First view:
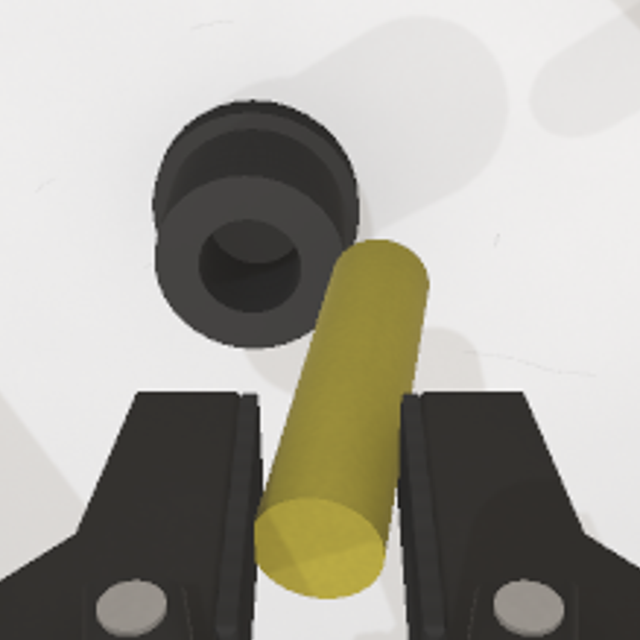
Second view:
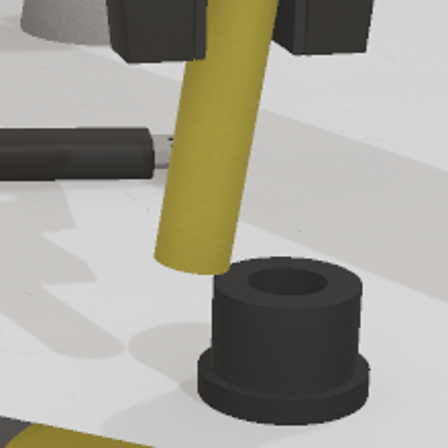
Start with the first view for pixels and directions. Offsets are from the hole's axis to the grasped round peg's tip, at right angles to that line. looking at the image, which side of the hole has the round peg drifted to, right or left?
right
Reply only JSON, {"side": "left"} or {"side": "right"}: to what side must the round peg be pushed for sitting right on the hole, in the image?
{"side": "left"}
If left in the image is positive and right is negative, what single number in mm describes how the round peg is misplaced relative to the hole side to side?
-15.4 mm
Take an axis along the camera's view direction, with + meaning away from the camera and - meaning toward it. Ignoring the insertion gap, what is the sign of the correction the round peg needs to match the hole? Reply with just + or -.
+
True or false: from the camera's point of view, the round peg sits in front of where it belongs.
True
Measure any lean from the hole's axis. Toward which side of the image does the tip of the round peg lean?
Right
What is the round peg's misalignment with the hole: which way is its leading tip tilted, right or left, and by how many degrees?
Right, 9 degrees
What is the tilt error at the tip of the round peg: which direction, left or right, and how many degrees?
Right, 9°
